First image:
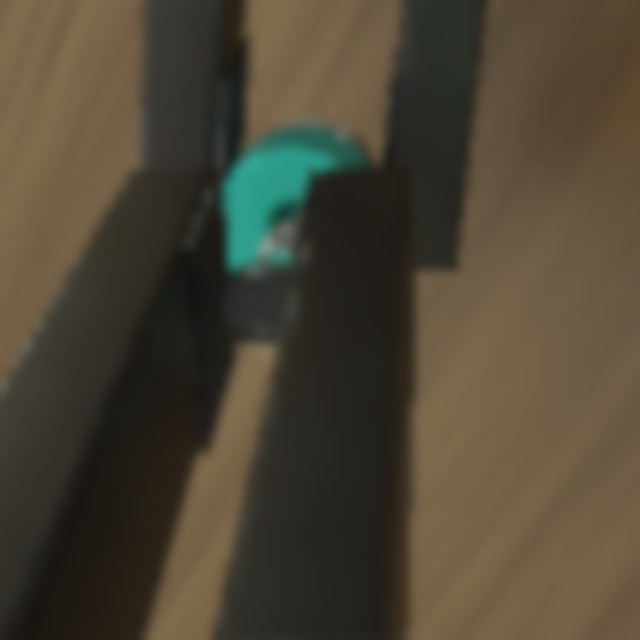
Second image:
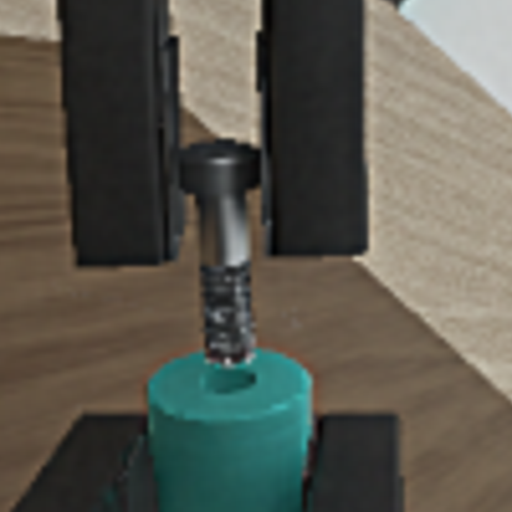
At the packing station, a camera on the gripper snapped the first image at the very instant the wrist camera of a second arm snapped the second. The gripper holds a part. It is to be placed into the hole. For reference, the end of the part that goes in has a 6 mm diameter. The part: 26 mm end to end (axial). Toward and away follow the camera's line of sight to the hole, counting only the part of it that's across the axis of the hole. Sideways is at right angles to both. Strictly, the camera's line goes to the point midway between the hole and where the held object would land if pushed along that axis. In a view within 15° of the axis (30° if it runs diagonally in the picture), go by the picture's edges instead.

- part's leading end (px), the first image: (287, 246)
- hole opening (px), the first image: (292, 228)
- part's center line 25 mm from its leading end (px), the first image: (263, 309)
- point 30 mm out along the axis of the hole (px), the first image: (263, 302)
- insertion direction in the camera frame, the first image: [-0.03, -0.23, 0.97]
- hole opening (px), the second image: (227, 380)
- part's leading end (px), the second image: (230, 357)
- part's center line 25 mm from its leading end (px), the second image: (219, 152)
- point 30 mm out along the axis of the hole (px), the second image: (213, 132)
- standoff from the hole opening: 2.2 mm
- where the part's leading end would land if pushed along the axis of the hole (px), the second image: (231, 374)
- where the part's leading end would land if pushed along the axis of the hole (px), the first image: (289, 241)

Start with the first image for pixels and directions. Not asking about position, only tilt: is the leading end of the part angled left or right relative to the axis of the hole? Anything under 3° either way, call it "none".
none

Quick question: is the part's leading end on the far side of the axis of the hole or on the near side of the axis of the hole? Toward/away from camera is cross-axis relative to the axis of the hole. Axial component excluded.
far side

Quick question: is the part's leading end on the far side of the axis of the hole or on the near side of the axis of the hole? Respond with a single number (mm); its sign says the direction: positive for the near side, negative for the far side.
-1.7
